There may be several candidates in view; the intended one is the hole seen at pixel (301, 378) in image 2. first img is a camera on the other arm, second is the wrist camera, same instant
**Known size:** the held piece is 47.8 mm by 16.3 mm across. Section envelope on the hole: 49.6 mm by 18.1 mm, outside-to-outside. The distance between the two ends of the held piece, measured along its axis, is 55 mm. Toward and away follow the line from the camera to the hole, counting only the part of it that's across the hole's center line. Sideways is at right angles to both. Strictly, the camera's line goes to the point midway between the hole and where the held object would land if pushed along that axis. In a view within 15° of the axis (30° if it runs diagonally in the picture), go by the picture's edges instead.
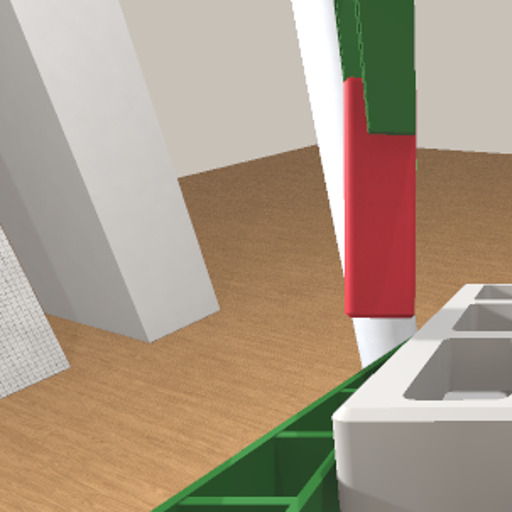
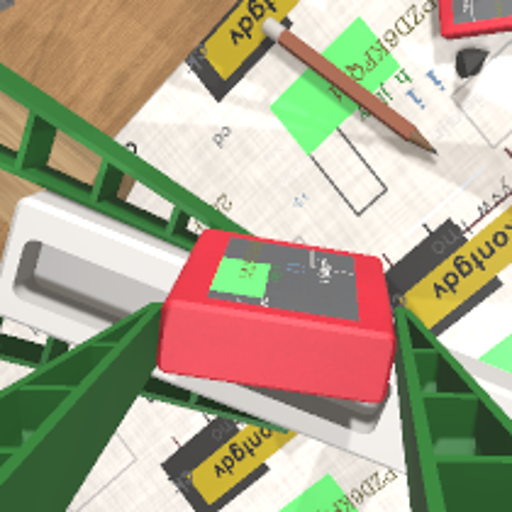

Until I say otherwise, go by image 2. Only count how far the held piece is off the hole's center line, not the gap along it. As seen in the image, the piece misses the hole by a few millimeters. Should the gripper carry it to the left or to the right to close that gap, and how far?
To the right, 14.9 mm
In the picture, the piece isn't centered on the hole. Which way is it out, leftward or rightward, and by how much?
Leftward, 14.9 mm
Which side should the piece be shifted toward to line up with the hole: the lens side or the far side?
the far side
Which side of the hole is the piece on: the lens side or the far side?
the lens side
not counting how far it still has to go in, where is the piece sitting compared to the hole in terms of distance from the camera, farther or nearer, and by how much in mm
nearer, 27.8 mm
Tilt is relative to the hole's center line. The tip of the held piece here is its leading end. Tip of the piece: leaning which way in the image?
Left
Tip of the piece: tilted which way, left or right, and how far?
7° to the left
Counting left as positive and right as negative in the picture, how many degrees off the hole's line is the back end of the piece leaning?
-7°
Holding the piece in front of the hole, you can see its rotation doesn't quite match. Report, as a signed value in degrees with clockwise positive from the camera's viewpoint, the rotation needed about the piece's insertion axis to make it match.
+12 degrees
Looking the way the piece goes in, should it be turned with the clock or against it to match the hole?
With it
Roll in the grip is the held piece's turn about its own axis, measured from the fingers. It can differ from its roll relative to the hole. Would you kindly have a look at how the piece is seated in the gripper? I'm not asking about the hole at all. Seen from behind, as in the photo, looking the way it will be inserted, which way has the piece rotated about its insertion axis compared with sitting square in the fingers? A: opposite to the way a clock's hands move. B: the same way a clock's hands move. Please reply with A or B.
B
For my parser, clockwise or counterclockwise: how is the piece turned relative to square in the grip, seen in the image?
clockwise
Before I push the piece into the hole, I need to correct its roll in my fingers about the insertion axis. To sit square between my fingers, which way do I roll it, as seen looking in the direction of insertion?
Counterclockwise
